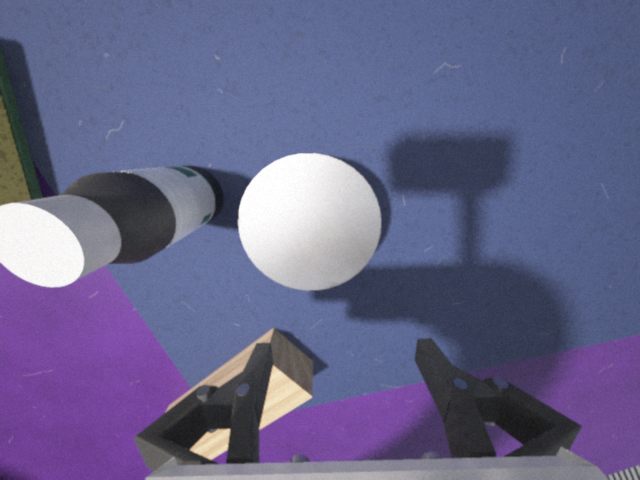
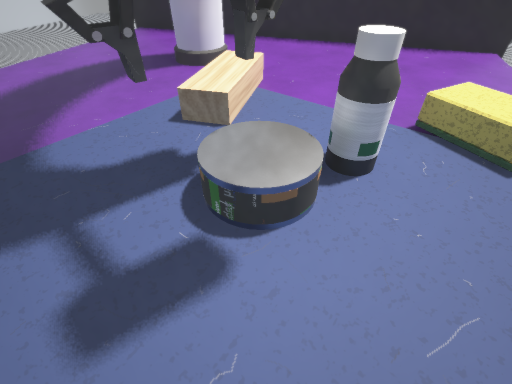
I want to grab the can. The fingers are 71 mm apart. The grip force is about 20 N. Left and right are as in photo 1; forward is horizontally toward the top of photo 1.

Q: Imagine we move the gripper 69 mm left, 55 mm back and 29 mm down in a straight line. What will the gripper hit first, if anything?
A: Nothing
